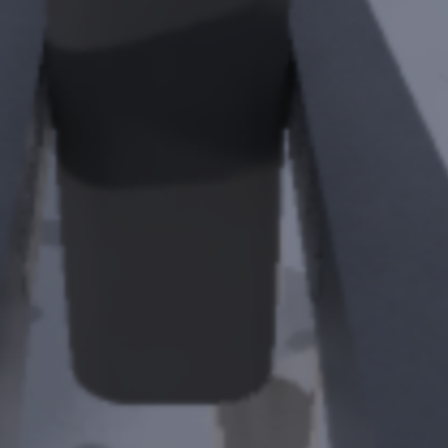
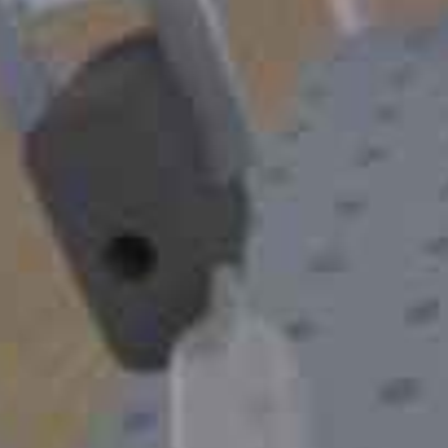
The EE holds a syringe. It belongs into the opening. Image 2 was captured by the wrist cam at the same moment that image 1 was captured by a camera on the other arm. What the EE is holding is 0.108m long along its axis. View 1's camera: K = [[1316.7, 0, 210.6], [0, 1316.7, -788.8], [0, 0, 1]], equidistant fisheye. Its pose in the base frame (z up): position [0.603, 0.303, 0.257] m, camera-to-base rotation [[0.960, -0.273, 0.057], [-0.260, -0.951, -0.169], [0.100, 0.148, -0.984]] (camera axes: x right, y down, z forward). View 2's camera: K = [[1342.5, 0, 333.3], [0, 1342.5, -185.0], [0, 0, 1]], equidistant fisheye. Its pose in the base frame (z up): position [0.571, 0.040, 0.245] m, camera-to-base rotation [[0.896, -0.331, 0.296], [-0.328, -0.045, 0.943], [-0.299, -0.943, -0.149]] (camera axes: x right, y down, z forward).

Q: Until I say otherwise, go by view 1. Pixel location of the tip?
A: (268, 213)
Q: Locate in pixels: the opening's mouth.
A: (162, 252)
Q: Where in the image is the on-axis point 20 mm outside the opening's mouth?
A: (164, 373)
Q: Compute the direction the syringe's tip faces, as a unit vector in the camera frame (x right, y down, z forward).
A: [-0.02, -0.98, -0.20]
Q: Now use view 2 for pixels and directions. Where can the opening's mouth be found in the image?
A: (128, 258)
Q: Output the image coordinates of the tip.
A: (224, 274)
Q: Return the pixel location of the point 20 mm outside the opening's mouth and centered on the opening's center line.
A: (106, 317)
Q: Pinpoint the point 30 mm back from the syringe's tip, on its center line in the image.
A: (238, 412)
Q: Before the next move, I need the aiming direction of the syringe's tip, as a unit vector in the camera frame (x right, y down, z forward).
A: [-0.12, -0.17, 0.98]
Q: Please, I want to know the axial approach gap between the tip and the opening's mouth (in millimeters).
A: 0.4 mm
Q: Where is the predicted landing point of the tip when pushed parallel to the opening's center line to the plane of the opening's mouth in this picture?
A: (224, 273)
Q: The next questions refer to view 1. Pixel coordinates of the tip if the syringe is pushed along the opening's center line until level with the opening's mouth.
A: (268, 210)
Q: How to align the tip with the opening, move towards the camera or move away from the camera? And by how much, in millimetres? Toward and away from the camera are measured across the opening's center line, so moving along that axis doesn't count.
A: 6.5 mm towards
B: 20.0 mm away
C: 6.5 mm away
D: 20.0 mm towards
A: A
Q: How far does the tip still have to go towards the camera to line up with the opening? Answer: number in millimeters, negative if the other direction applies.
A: 6.5
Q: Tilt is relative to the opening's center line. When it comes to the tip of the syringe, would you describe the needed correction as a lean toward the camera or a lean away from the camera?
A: Away
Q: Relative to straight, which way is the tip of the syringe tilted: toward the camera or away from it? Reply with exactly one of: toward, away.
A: toward
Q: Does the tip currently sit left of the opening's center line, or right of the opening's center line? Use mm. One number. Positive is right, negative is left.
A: 10.1
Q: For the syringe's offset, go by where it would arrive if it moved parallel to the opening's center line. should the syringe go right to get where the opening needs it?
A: no
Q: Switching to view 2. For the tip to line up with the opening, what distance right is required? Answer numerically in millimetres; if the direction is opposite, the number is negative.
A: -11.9
